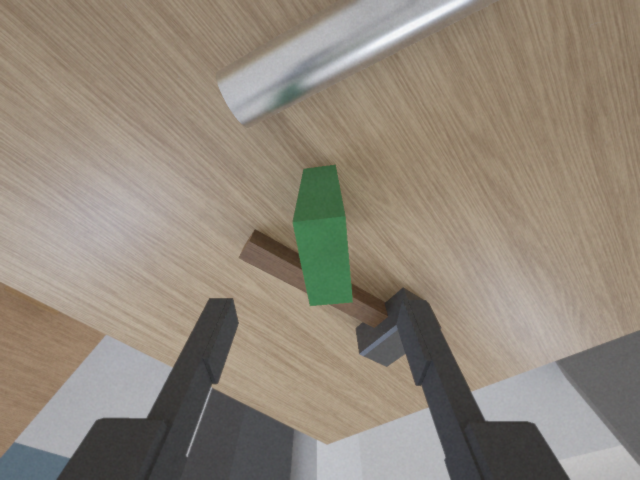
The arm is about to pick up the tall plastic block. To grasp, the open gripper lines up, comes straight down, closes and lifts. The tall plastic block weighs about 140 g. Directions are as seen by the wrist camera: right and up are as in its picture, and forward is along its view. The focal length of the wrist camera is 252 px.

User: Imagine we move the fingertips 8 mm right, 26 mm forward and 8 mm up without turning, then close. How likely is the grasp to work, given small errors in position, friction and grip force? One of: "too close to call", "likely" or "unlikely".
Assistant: too close to call
